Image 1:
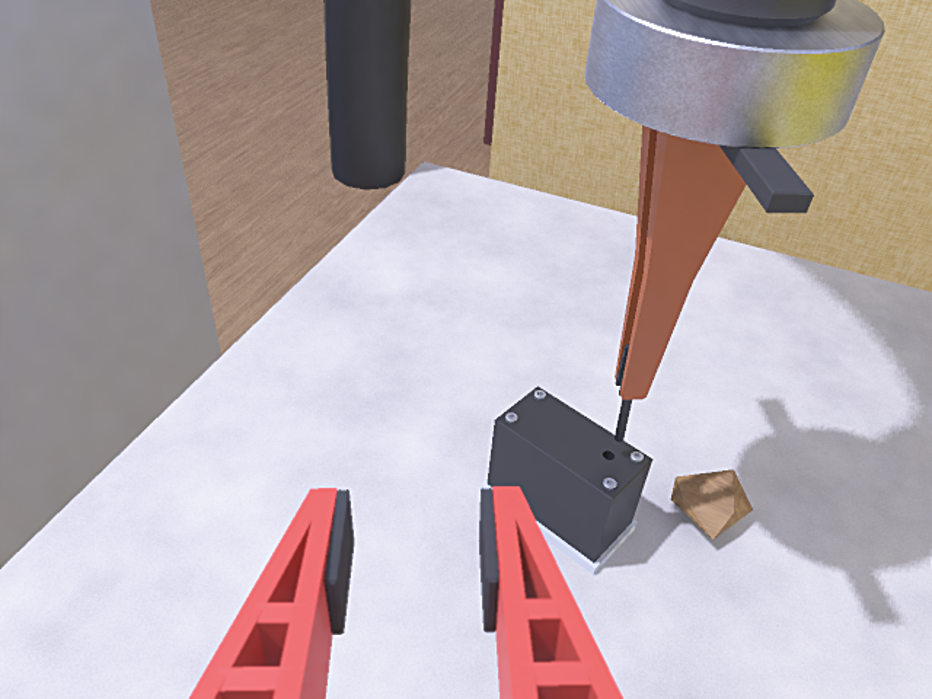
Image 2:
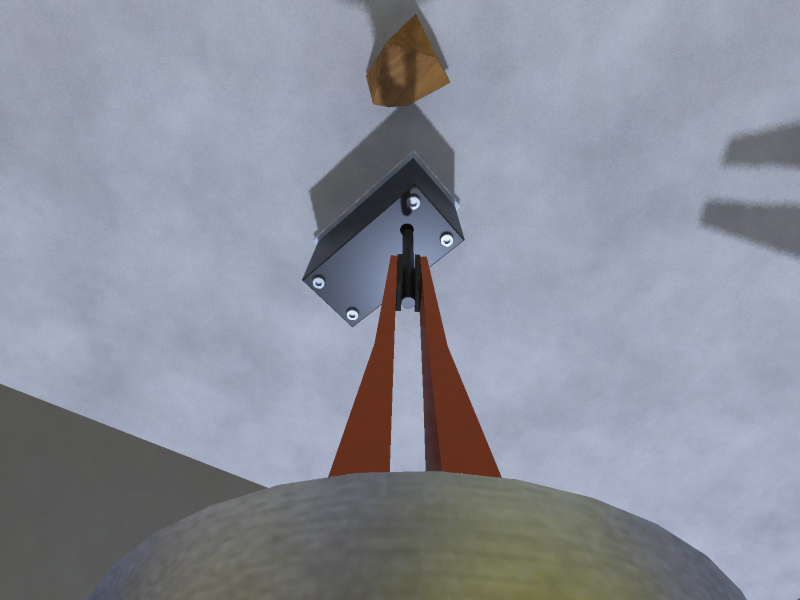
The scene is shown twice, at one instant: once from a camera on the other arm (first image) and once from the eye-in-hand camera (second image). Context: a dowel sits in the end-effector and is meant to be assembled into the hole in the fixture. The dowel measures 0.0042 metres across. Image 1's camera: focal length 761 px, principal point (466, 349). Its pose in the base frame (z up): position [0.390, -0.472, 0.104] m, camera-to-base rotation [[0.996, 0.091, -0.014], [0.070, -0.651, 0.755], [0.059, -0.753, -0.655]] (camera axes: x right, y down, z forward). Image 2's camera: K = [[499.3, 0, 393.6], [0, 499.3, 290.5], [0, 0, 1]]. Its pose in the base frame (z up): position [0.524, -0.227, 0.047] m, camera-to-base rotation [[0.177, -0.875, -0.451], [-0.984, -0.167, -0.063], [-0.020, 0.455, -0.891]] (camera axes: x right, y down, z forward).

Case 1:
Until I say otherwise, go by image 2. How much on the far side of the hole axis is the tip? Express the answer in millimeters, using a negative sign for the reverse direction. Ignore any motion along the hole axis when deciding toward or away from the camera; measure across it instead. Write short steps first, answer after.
Image 2: tip at (407, 234), hole at (406, 229)
Image 1: tip at (619, 438), hole at (608, 455)
Let g be the gap along the axis, d the offset away from image 2's camera, and s the offset to the right in image 2
s ≈ 0.4 mm
In image 2 it looks 1.6 mm out along the axis: 0.34 g + 0.94 d = 1.6
In image 1 it looks 8.2 mm out along the axis: 0.68 g - 0.33 d - 0.65 s = 8.2
Solving: g = 11.3 mm, d = -2.4 mm
Answer: -2.4

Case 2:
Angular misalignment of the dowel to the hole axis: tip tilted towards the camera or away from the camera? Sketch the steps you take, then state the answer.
If it were straight, the dowel would be seen about 21° from end-on
It's seen about 23° from end-on
Its rear end leans 23 - 21 = 2° away from the camera, so its tip points towards the camera
Answer: Towards

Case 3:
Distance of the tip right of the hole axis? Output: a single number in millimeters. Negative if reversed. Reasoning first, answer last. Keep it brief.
Tip at (407, 234), hole at (406, 229)
Gap along the axis ≈ 11.3 mm
Pushed straight in, it lands at (407, 224)
Its miss has a component of 0.9 px right
Scale that way ≈ 2.39 px/mm
Offset = 0.9 / 2.39 = 0.4 mm
Answer: +0.4

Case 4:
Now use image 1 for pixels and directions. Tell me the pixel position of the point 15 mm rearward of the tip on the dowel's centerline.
(624, 414)

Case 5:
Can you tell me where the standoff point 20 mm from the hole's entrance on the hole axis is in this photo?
(617, 424)

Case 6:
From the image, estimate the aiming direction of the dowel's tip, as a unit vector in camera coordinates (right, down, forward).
[-0.01, 0.75, 0.66]

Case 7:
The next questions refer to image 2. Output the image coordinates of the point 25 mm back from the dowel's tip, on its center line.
(408, 262)

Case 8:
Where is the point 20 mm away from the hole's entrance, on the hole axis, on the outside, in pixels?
(407, 247)

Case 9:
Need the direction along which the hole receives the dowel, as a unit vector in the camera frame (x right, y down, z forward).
[0.02, -0.45, 0.89]

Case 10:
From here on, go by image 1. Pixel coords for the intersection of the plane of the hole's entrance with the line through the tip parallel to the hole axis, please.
(614, 455)
